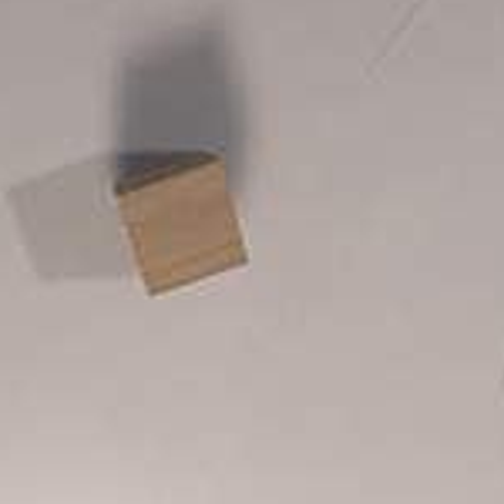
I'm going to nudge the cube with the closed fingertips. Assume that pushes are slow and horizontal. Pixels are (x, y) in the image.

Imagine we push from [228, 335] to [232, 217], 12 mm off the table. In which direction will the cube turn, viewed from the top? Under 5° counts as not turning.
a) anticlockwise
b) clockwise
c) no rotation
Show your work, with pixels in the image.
In the image, it goes mostly up.
The center of mass is at [178, 222].
The push's line passes right of the center of mass.
Pushing up, right of the center of mass, turns it counterclockwise.
Answer: a
